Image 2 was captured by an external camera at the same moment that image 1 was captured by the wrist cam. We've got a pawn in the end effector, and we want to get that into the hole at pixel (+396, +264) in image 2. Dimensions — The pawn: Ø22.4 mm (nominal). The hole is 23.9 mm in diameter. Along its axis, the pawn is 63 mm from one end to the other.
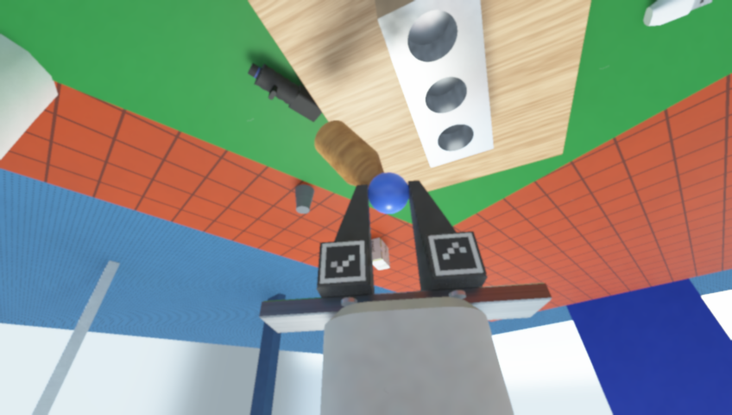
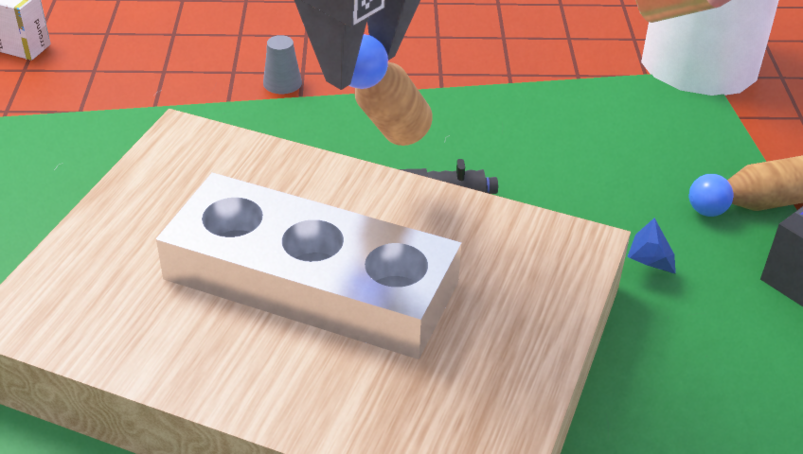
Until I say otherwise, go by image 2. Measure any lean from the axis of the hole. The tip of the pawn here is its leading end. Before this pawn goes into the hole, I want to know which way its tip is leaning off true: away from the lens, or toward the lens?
Away from the lens

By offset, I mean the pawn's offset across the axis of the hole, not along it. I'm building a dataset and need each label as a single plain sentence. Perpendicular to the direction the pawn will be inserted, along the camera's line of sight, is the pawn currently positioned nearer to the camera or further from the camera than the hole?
It is positioned further from the camera.

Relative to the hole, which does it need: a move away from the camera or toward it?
toward

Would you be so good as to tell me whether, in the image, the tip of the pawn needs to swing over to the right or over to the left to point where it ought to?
It needs to swing 20° over to the left.

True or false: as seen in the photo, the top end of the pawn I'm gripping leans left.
True

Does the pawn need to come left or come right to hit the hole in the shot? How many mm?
Left, 2.6 mm

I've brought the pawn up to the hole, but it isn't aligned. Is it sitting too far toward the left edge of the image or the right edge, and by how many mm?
The right edge, 2.6 mm
